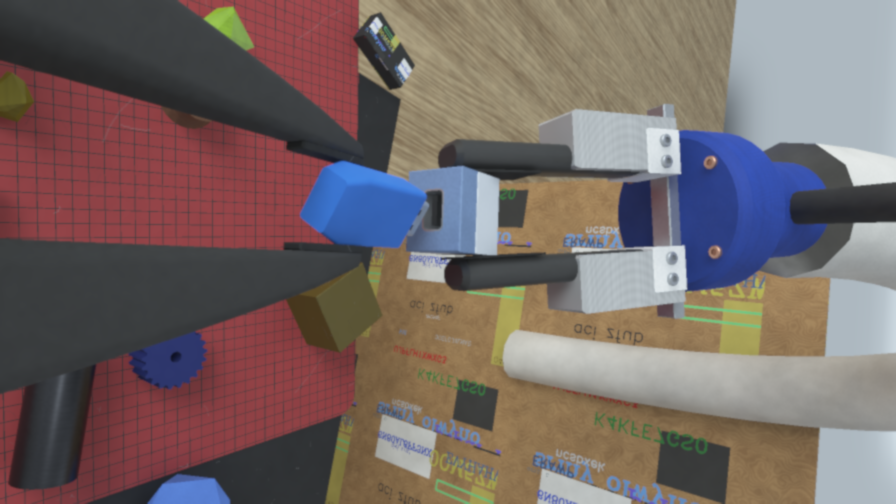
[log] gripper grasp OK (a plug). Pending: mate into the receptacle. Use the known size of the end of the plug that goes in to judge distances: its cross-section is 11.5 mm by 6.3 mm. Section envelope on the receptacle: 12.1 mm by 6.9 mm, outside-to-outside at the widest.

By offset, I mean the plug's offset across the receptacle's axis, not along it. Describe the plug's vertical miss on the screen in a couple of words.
Too far down

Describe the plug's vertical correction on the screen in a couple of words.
Move it up

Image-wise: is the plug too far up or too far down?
Too far down

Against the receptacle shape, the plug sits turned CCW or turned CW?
CW

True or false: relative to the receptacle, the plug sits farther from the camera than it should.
True

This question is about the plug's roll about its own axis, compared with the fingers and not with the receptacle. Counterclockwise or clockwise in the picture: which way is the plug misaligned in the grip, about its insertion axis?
clockwise

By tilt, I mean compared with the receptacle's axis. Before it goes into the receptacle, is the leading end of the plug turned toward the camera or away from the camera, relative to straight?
away

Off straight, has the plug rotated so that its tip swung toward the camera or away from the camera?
Away from the camera
